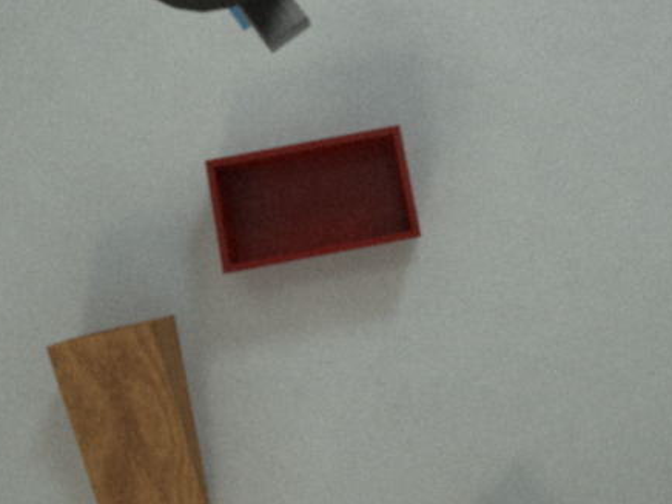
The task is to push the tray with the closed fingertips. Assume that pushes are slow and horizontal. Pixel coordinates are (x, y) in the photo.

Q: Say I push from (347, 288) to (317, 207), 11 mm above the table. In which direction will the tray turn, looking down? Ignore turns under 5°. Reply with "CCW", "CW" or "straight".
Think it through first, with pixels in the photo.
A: In the photo, it goes mostly up.
The center of mass is at (315, 201).
The push's line passes through the center of mass.
Pushing up, through the center of mass, slides it with almost no turn.
Answer: straight
